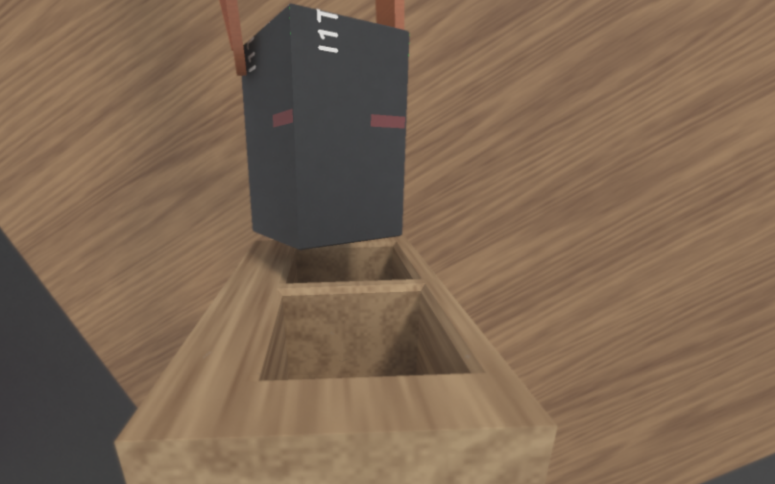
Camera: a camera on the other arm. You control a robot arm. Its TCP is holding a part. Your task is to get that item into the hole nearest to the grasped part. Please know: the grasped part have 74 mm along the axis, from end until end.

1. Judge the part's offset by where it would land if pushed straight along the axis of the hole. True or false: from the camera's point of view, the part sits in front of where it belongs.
False

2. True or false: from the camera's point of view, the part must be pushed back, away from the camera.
False

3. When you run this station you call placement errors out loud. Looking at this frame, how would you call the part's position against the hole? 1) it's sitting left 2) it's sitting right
1

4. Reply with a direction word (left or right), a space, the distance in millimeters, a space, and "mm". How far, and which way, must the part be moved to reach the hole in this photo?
right 9.5 mm

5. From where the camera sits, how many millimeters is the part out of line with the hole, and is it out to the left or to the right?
9.5 mm, to the left

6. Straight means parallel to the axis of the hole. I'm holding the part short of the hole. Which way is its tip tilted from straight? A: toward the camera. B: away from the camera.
A
